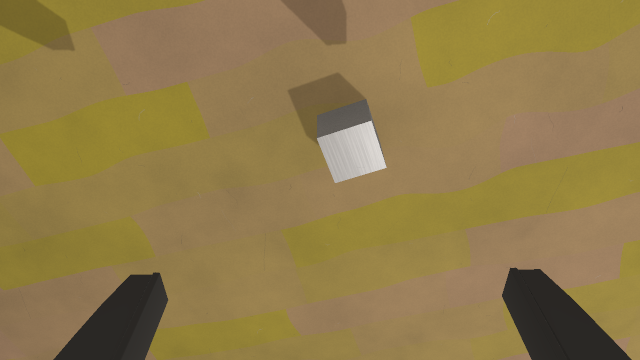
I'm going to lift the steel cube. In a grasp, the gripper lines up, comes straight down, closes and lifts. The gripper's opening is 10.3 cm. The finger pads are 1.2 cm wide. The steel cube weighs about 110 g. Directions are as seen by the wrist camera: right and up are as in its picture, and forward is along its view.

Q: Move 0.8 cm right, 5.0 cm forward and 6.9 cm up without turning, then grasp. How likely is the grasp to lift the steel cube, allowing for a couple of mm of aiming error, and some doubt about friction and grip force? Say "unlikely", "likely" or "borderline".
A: unlikely

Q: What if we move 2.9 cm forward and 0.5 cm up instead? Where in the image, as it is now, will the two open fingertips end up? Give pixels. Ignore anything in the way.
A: [193, 251] and [470, 247]

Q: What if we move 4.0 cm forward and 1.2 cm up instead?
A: [201, 231] and [460, 227]

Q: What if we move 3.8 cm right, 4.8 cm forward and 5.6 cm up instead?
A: [297, 122] and [546, 117]

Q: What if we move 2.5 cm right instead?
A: [246, 285] and [587, 281]

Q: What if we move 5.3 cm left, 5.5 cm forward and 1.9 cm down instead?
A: [89, 297] and [326, 294]
